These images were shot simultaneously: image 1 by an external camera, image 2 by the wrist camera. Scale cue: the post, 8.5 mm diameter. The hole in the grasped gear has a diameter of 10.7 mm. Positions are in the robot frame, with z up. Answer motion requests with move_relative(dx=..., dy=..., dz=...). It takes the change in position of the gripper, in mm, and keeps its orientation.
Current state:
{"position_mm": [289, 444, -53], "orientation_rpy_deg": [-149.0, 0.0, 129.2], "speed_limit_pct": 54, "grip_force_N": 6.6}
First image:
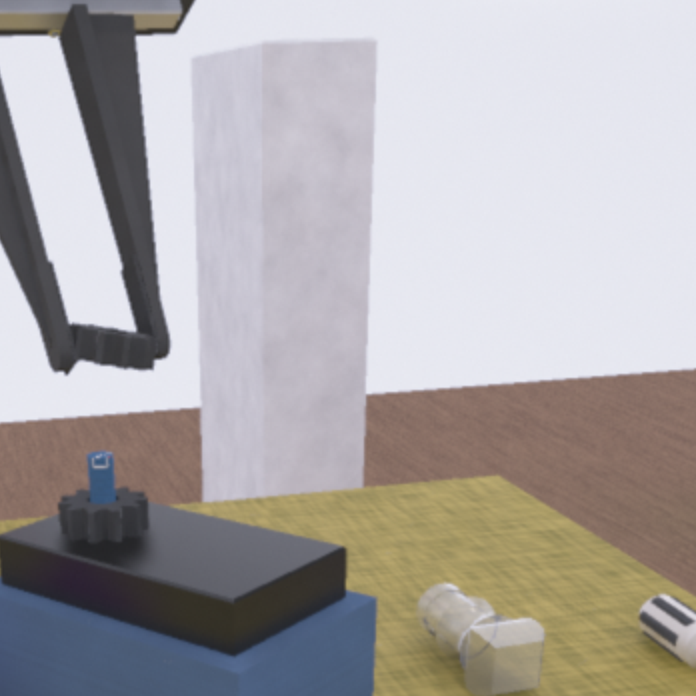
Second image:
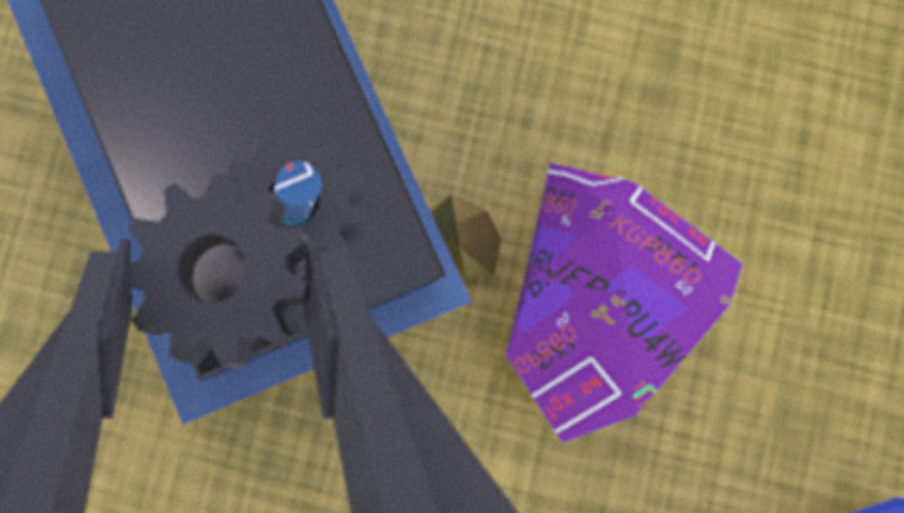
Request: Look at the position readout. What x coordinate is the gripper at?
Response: 289 mm
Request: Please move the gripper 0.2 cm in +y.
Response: move_relative(dx=0, dy=2, dz=0)
